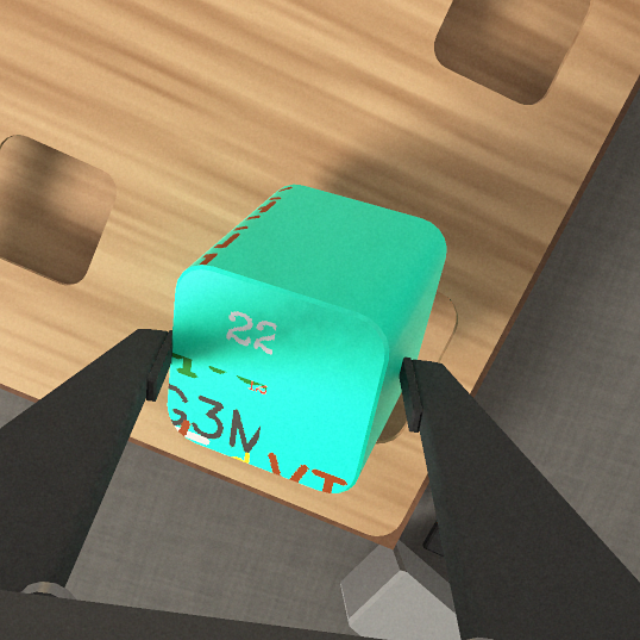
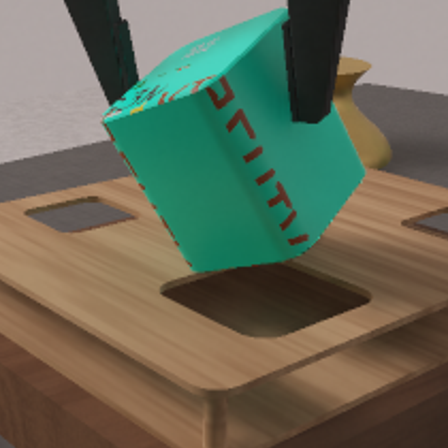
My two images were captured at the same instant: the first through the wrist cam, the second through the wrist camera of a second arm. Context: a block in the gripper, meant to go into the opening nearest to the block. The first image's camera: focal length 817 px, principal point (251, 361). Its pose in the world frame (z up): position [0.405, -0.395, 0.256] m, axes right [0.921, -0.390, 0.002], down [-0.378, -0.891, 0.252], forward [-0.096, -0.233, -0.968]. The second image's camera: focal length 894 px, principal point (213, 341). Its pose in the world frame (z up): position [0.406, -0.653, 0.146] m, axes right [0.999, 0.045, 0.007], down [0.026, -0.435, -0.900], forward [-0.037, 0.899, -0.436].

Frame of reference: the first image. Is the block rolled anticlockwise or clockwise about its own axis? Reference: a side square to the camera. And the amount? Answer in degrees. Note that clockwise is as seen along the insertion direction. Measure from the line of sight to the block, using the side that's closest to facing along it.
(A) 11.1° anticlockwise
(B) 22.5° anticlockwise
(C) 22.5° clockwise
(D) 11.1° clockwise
B
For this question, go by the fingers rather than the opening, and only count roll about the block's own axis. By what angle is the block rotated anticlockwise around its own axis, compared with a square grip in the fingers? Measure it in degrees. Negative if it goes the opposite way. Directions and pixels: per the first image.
-2.5
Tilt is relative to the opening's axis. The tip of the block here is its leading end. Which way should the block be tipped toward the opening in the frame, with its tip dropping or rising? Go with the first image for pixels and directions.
dropping
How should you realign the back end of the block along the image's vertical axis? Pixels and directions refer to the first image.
Tilt it up
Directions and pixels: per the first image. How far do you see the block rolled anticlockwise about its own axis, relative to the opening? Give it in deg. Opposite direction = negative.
+13.2
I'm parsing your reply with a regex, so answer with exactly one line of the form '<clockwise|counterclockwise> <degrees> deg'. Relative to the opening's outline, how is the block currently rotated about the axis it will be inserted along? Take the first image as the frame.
counterclockwise 13.2 deg
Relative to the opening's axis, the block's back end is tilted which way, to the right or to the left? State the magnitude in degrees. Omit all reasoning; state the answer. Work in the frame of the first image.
Left, 23.8°
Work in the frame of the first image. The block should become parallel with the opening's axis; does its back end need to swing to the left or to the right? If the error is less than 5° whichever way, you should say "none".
Right
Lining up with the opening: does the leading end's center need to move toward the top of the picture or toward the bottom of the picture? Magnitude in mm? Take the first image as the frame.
Down, 18.0 mm
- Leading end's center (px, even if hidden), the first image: (344, 283)
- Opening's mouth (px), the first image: (354, 348)
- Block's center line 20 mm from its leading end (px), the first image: (314, 323)
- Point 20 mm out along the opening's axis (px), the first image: (366, 369)
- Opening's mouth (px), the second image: (265, 292)
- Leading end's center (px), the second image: (277, 221)
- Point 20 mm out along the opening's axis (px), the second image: (267, 214)
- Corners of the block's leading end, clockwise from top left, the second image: (256, 191), (372, 167), (303, 258), (185, 274)
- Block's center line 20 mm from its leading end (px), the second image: (242, 155)
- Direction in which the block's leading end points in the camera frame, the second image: [0.48, 0.76, 0.45]
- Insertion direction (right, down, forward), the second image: [-0.01, 0.90, 0.44]
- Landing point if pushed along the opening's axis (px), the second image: (275, 266)
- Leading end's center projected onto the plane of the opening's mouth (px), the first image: (339, 275)
